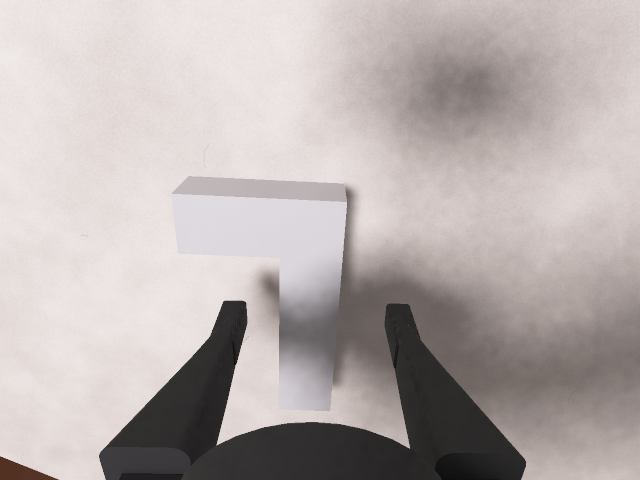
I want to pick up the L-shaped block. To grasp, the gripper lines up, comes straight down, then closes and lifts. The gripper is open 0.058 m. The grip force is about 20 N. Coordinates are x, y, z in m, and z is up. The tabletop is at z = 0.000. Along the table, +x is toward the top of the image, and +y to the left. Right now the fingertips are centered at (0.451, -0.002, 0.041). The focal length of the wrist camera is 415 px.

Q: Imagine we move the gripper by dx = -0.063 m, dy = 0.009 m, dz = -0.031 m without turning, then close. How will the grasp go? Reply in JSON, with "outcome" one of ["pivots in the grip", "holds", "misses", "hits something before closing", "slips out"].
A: {"outcome": "holds"}

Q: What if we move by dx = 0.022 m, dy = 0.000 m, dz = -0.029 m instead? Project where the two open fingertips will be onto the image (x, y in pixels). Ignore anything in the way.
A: (253, 236) and (379, 239)
